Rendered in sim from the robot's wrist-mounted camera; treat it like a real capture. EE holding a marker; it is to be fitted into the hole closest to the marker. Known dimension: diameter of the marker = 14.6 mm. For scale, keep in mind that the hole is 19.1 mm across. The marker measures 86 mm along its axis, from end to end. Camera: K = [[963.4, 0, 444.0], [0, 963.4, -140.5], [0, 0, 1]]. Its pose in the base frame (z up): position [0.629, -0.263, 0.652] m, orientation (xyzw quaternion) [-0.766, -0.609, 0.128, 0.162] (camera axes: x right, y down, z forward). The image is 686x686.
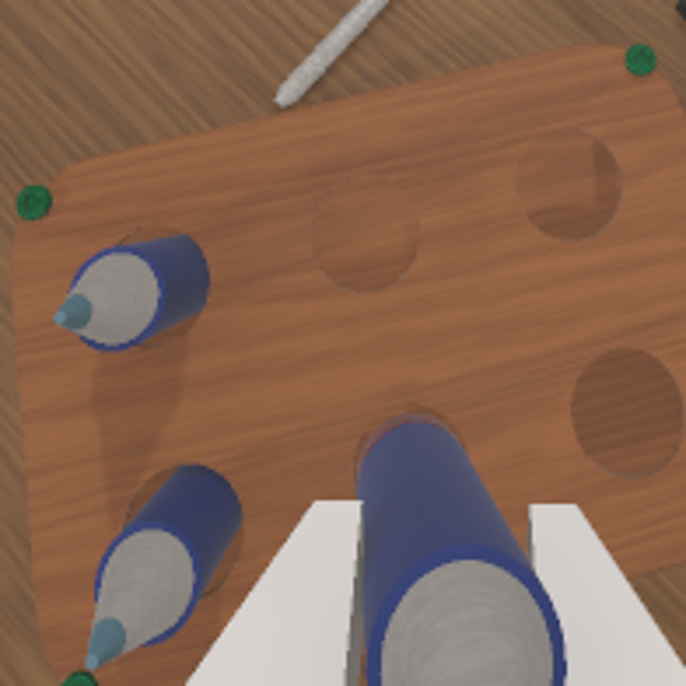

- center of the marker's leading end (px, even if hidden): (411, 474)
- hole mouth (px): (410, 471)
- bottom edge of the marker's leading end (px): (411, 530)
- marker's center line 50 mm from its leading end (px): (450, 606)
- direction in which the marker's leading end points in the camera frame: [-0.10, 0.37, 0.92]
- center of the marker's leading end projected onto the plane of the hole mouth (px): (414, 418)
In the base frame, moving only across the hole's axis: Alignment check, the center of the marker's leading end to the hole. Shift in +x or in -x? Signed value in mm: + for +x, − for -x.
7.2
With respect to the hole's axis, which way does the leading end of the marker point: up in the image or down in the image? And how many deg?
down, 3°
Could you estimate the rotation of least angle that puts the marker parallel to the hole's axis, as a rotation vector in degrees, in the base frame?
[5, 2, 0]
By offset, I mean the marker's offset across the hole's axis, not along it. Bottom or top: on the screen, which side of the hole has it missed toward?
top
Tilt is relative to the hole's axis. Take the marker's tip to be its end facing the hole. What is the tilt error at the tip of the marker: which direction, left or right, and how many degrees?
Left, 4°
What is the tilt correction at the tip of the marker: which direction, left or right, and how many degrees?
Right, 4°
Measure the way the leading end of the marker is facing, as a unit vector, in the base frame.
[-0.06, -0.09, -0.99]
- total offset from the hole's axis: 7.5 mm
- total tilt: 5°
